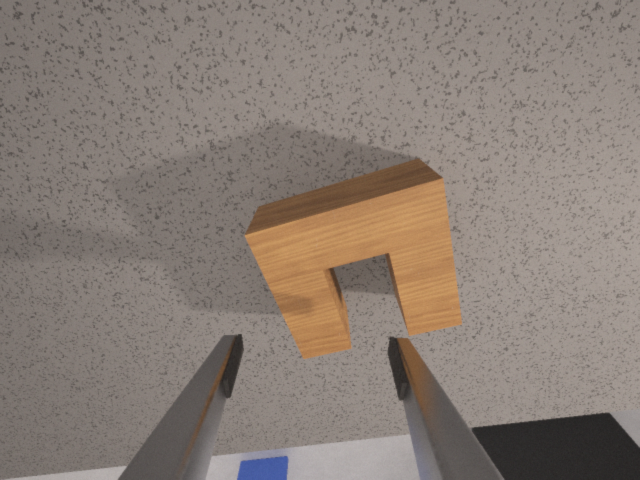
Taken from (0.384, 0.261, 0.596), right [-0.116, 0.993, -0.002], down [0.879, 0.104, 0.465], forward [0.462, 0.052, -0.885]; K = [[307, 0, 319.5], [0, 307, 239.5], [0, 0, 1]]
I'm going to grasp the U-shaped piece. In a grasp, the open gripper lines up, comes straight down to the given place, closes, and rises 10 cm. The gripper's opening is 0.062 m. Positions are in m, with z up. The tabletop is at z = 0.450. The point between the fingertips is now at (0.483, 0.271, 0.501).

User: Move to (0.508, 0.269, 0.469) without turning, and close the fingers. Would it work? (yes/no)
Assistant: yes

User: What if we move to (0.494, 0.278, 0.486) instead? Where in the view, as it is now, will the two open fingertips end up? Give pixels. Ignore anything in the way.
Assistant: (264, 336) and (391, 338)
